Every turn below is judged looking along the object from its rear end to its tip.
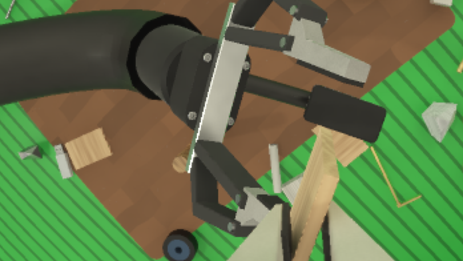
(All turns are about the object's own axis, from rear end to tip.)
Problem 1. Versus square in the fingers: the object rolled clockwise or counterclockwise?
Clockwise
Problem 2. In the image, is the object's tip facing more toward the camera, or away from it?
Away
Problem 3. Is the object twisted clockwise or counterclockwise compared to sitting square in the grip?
Clockwise
